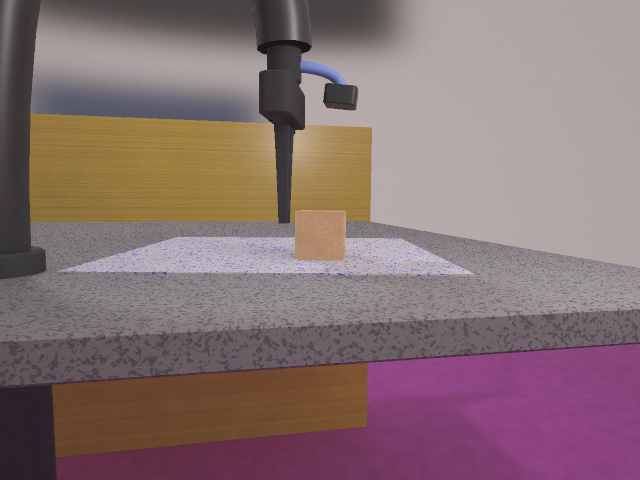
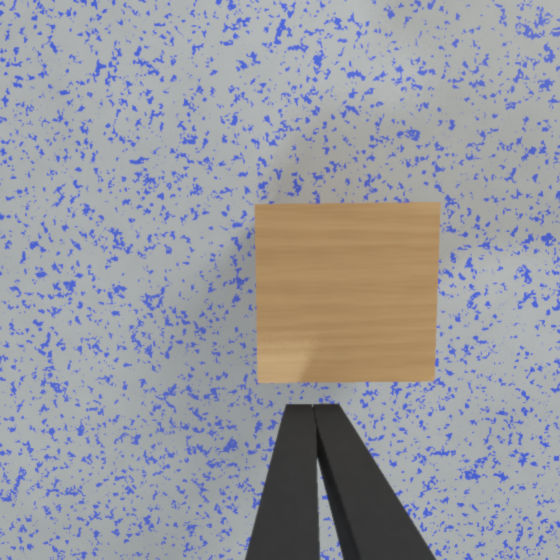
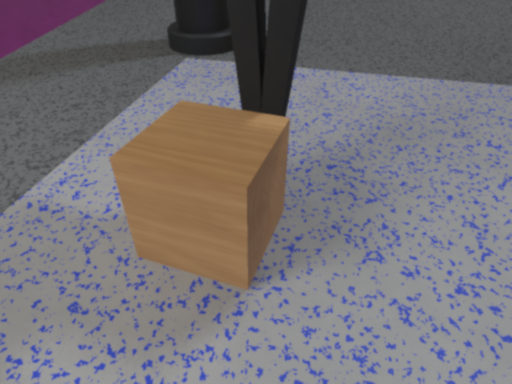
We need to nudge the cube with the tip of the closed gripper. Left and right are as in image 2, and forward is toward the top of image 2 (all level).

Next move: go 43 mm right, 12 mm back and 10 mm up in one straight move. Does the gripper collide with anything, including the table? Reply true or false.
false
